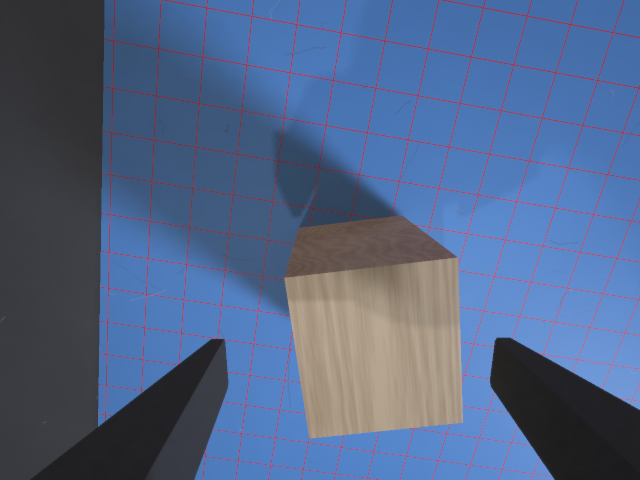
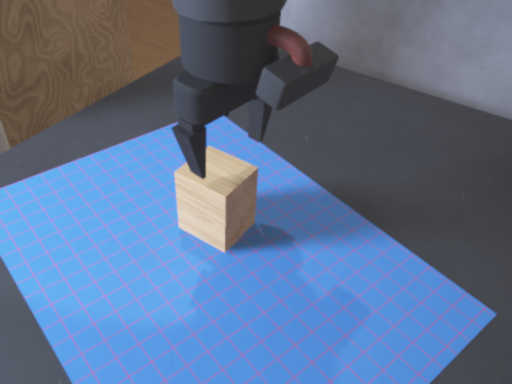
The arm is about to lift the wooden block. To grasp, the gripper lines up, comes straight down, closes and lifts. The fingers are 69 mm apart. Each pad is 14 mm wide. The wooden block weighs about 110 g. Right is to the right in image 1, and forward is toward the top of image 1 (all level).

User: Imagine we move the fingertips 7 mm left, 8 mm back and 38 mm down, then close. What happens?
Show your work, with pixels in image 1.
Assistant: Open fingertips: [234, 321] and [421, 320]
Their height above the table: 45 mm
Way in: a finger hits the wooden block at [444, 339].
Answer: A finger hits the wooden block on the way in.

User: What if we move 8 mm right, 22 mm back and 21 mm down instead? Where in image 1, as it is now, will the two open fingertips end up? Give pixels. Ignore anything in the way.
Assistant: [272, 384] and [478, 382]

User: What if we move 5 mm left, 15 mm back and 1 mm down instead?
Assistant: [214, 408] and [466, 407]

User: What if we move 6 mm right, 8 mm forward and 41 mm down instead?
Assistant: [270, 279] and [457, 278]

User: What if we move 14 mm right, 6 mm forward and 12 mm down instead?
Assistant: [283, 319] and [522, 318]
